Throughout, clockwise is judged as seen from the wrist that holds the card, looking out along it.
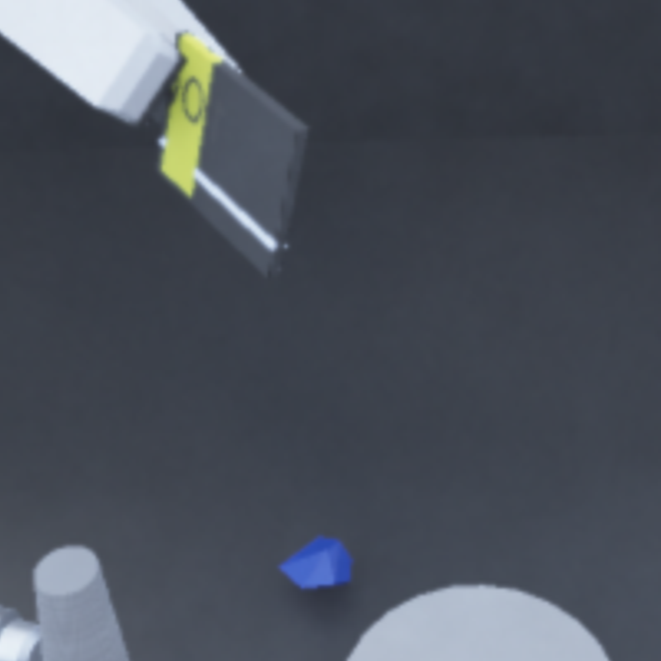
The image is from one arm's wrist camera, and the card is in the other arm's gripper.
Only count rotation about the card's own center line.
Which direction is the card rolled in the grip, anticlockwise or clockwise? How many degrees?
30.2 degrees clockwise
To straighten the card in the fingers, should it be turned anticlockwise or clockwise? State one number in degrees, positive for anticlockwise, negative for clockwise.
+30.2
